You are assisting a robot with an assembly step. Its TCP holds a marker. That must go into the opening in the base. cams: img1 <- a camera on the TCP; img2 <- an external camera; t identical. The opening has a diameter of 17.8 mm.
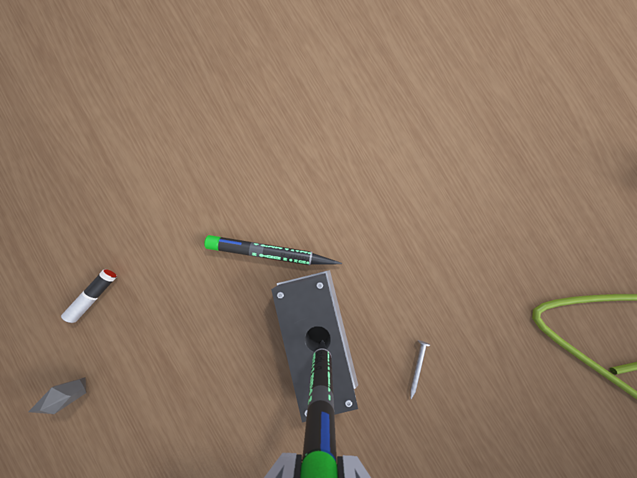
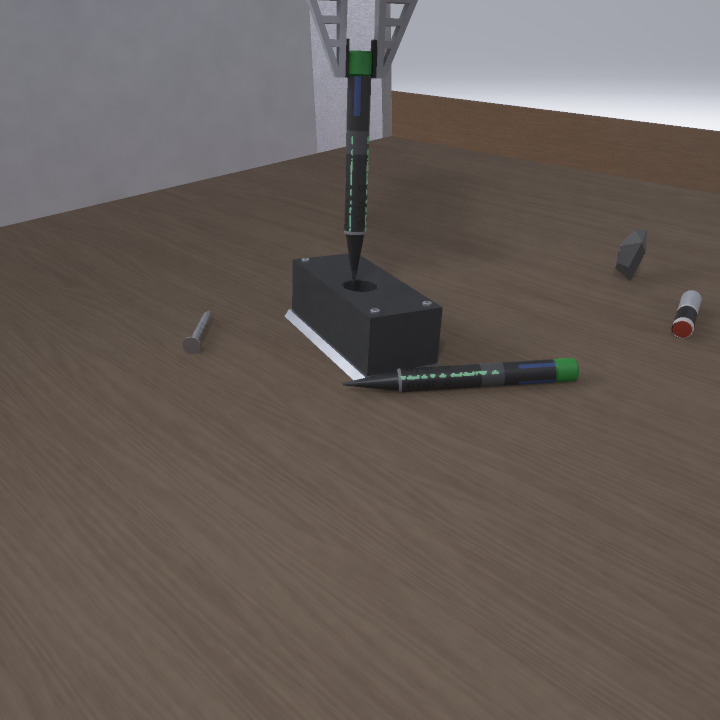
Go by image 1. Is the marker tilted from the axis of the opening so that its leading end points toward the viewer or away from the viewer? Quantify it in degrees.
4° toward

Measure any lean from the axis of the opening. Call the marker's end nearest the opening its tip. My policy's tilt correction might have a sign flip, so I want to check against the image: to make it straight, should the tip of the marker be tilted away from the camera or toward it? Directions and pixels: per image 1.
The tip should be tilted away from the camera.

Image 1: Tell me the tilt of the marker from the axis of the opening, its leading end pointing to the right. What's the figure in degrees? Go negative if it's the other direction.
0

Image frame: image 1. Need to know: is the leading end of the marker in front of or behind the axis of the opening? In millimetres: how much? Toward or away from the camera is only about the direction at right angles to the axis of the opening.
0.1 mm behind
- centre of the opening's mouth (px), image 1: (317, 339)
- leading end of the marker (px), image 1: (322, 340)
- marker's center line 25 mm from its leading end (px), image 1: (322, 357)
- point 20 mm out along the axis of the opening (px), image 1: (316, 349)
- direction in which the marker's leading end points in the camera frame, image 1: [0.03, -0.01, 1.00]
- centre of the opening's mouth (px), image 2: (360, 285)
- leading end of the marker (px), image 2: (353, 282)
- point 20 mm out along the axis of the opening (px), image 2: (362, 248)
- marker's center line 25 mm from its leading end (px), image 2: (355, 234)
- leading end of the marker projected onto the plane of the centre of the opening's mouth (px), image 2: (353, 285)
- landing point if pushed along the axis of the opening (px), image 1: (322, 339)
